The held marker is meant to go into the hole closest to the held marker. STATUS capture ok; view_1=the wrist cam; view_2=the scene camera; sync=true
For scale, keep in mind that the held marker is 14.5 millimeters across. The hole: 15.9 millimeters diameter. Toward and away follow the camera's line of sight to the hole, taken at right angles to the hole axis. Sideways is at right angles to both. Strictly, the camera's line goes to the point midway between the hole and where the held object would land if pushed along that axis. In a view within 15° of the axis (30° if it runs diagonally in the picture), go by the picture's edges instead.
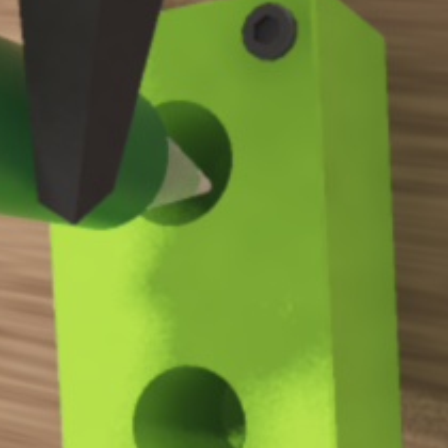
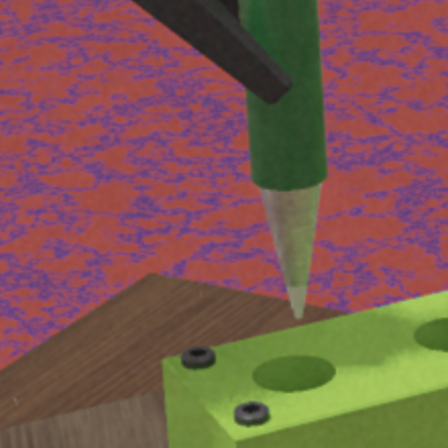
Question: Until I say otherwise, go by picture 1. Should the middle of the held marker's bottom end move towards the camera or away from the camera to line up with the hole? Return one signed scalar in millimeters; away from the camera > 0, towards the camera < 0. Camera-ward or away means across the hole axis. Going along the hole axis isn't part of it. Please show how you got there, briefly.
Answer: Picture 1: leading end at (205, 186), hole at (173, 163)
Picture 2: leading end at (298, 316), hole at (294, 373)
Let g be the gap along the axis, d the offset away from picture 1's camera, and s the offset downward in picture 1
s ≈ 1.5 mm
In picture 1 it looks -4.4 mm out along the axis: 0.4 g + 0.92 d - 0.01 s = -4.4
In picture 2 it looks 10.7 mm out along the axis: 0.9 g - 0.44 d = 10.7
Solving: g = 7.9 mm, d = -8.2 mm
Answer: +8.2
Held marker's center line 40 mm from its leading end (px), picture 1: (51, 143)
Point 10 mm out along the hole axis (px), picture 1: (142, 154)
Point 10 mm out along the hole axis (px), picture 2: (290, 325)
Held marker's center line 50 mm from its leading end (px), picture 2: (282, 69)
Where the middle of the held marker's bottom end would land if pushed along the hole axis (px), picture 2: (301, 354)
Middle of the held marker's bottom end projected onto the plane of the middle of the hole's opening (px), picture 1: (227, 192)
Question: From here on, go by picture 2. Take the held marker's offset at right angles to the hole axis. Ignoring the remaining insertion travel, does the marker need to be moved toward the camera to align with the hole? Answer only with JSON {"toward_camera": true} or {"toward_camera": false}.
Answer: {"toward_camera": true}
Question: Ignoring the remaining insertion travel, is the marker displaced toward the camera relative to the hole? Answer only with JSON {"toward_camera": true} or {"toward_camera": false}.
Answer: {"toward_camera": false}
